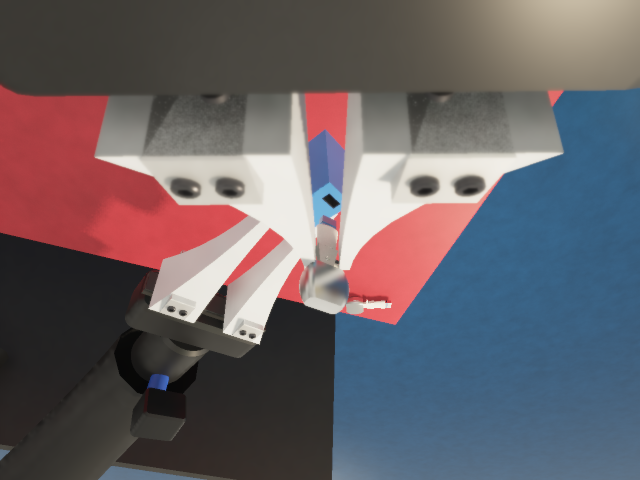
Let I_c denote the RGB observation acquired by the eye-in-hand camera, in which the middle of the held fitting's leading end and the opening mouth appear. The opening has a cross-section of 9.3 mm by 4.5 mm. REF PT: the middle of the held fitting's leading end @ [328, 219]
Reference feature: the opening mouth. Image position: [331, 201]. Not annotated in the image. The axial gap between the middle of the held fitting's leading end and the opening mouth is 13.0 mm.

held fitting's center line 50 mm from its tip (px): [323, 301]
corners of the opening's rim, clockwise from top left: [322, 198], [329, 194], [339, 203], [333, 208]
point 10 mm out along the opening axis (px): [332, 213]
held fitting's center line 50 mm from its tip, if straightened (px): [332, 297]
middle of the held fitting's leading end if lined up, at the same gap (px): [332, 217]
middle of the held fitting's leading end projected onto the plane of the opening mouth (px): [327, 203]

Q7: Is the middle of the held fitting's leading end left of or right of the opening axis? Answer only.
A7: left

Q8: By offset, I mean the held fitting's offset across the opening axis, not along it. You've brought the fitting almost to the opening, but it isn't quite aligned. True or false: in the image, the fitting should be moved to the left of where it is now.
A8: False

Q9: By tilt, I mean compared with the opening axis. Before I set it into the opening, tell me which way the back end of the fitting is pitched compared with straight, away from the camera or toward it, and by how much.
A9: Away from the camera by 3°

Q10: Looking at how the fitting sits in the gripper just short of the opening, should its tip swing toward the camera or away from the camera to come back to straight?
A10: Its tip should swing 3° away from the camera.

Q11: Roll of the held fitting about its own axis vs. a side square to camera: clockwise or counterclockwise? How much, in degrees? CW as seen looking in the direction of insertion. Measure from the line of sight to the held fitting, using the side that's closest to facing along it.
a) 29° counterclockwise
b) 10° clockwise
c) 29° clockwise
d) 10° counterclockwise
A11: c

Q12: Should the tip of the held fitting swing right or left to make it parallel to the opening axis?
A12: left

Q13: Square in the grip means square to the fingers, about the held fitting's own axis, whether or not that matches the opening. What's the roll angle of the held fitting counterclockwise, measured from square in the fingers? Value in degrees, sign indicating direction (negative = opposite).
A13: -32

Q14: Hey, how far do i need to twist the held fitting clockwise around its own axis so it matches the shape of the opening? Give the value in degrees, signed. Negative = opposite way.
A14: 19

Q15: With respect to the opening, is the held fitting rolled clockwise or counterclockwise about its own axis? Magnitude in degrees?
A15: counterclockwise, 19°
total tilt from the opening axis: 6°
